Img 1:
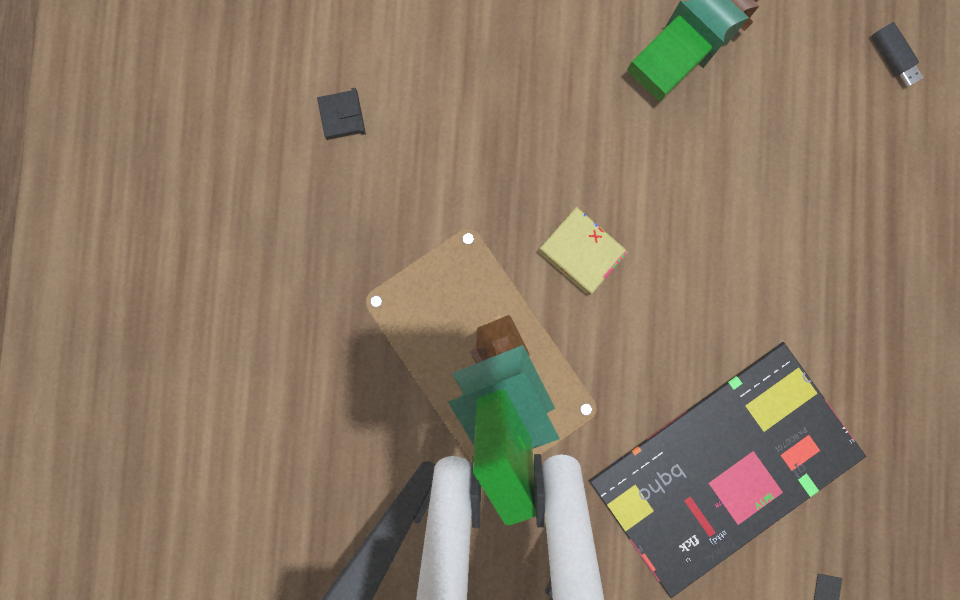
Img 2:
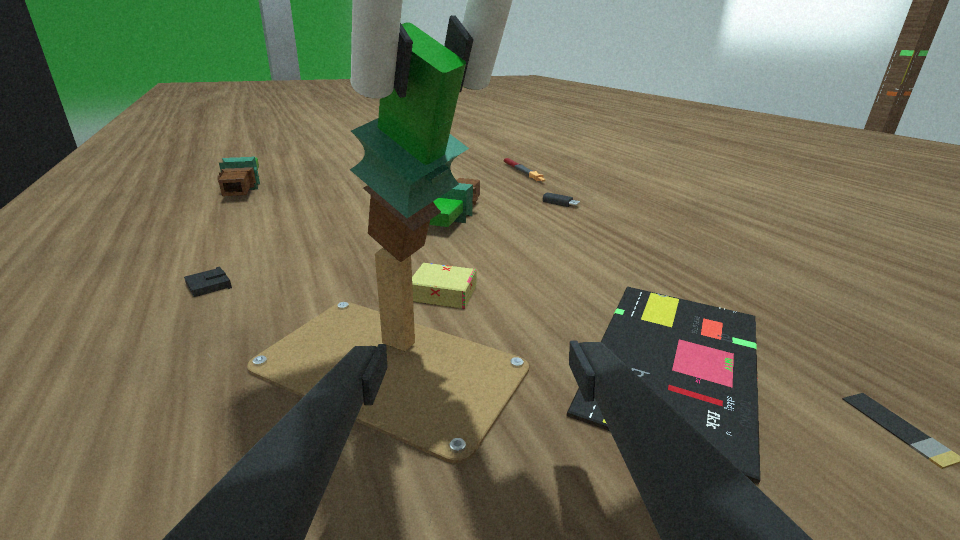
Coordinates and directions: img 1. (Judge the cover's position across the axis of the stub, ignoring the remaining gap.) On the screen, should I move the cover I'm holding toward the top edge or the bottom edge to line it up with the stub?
top
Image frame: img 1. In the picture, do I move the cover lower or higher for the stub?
Move it higher in the picture.
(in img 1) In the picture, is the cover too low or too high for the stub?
It's too low in the picture.
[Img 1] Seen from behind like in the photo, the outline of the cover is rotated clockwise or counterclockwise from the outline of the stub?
clockwise
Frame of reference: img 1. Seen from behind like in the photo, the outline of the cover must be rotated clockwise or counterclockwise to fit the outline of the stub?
counterclockwise
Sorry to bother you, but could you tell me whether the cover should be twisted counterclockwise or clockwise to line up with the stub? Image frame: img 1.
Counterclockwise
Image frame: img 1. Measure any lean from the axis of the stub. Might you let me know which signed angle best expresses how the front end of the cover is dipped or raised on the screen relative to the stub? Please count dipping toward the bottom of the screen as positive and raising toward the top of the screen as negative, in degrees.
-29°
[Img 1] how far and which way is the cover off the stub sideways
0.8 mm right
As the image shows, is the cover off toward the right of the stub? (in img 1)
Yes
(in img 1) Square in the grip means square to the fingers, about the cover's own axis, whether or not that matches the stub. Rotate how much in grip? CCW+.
-23°
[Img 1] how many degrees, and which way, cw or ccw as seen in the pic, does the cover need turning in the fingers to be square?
23° cw
